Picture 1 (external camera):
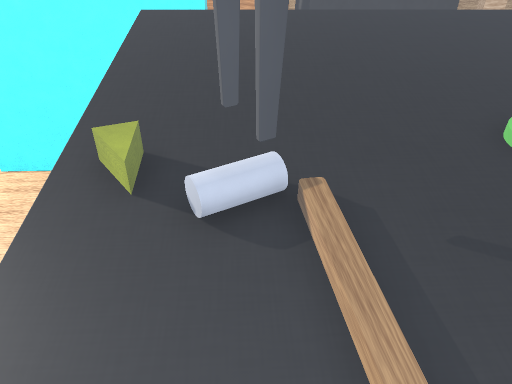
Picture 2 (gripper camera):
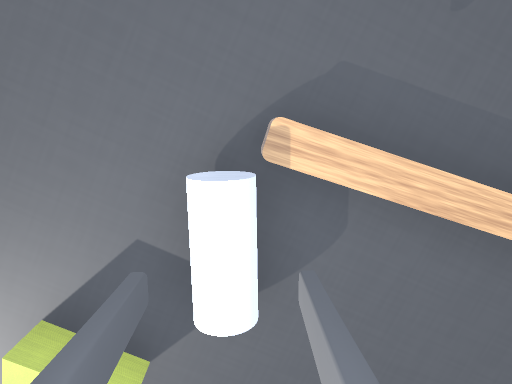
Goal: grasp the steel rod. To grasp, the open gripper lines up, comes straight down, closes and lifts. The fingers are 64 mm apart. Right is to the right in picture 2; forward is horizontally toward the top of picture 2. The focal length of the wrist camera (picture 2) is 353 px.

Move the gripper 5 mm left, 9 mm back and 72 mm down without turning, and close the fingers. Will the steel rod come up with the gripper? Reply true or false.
true

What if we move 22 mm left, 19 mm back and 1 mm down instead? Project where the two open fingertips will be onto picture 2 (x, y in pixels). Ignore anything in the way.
(100, 329) and (247, 326)

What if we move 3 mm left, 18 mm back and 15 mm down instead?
(153, 309) and (287, 307)
